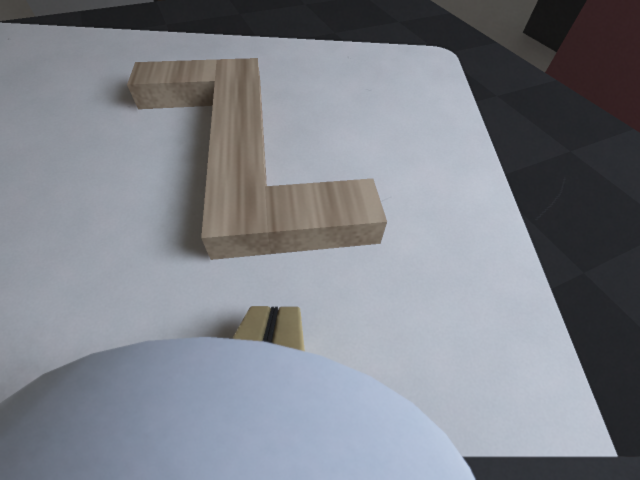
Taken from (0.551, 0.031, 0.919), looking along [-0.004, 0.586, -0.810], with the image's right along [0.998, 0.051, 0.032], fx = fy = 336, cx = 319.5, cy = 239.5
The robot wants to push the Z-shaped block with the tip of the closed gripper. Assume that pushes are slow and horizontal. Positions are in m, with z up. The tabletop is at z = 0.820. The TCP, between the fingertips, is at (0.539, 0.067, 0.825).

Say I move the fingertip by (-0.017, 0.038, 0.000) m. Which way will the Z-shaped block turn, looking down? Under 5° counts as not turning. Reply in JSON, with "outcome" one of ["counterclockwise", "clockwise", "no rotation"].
{"outcome": "no rotation"}

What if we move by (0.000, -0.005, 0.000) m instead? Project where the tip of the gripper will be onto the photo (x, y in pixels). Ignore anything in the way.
(272, 342)

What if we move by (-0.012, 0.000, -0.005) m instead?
(237, 328)
